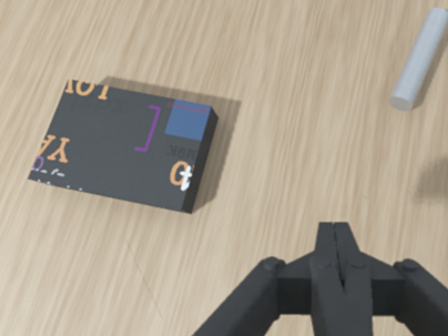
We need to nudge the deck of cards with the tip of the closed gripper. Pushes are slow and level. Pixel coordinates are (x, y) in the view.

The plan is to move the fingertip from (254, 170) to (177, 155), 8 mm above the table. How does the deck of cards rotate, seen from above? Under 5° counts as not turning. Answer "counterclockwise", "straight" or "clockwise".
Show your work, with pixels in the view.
In the view, it goes mostly left.
The center of mass is at (129, 146).
The push's line passes through the center of mass.
Pushing left, through the center of mass, slides it with almost no turn.
Answer: straight
